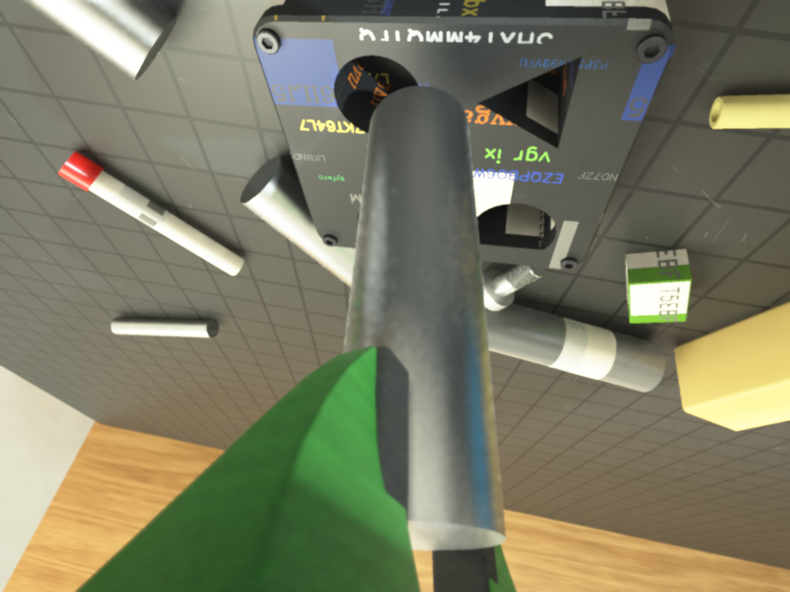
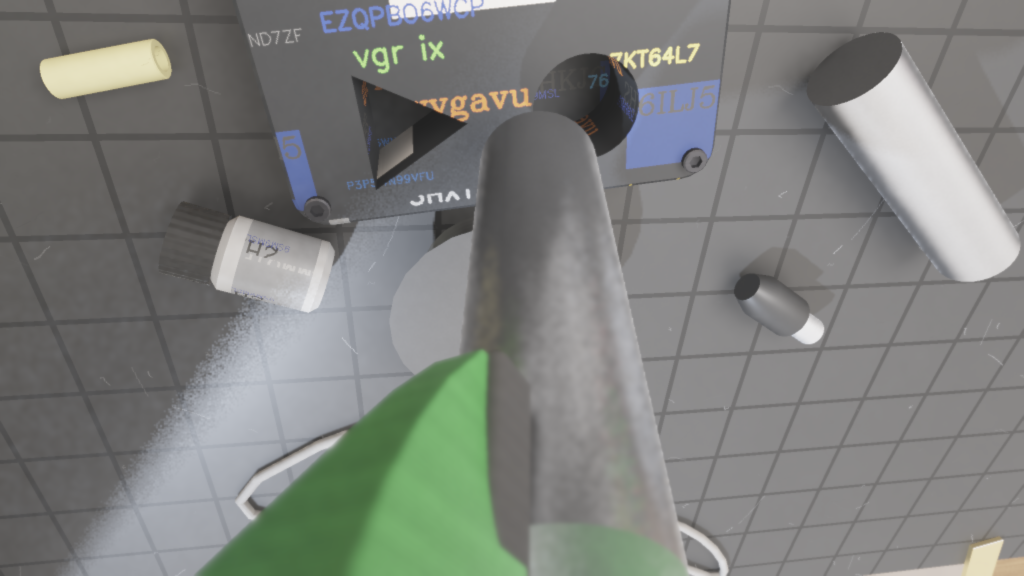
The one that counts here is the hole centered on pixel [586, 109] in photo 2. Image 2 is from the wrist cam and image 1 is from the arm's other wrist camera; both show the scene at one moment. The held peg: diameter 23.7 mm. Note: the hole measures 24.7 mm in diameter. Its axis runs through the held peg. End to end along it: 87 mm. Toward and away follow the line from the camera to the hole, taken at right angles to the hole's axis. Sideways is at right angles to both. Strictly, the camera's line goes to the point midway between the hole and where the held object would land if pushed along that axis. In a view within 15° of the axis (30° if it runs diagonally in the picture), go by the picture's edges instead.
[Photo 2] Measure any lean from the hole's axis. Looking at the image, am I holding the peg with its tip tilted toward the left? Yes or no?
No
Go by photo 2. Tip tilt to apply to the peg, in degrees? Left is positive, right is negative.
+9°
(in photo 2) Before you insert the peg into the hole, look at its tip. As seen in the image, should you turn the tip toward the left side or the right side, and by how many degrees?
The left side, 9 degrees
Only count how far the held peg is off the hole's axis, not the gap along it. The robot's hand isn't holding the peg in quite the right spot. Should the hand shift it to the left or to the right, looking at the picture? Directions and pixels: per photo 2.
It should shift it to the right.
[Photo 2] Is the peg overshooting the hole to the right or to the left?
left
